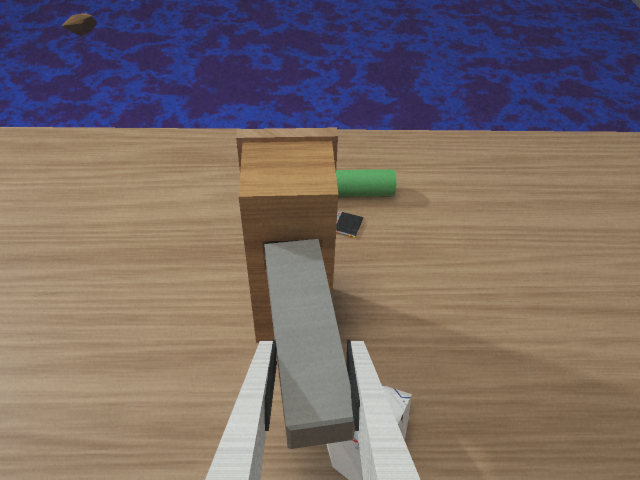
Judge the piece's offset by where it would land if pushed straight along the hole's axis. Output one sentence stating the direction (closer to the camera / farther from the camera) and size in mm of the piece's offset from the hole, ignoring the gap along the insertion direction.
The piece is 5.6 mm closer to the camera.
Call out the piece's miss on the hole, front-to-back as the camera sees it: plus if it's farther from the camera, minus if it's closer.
-5.6 mm
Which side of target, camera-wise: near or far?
Near.
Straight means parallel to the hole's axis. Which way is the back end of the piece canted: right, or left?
It's canted right.
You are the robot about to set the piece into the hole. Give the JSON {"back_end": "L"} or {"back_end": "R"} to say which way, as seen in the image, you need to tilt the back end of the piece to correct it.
{"back_end": "L"}
